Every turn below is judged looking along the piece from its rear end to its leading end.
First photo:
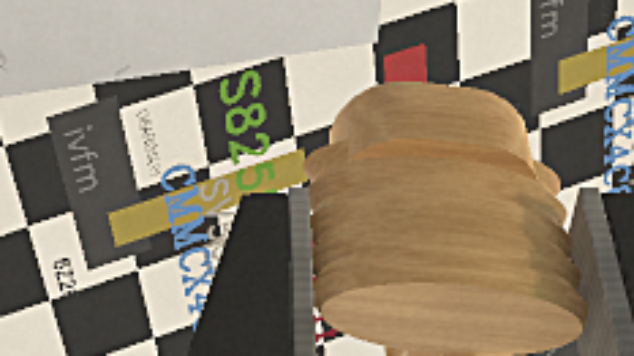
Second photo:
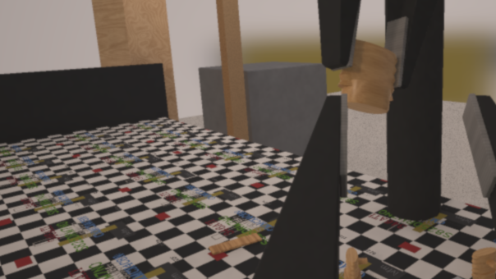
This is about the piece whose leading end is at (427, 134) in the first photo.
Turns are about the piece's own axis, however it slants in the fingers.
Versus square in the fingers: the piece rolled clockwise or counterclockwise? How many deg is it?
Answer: clockwise, 8°

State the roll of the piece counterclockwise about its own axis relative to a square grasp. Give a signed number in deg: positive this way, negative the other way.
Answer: -8
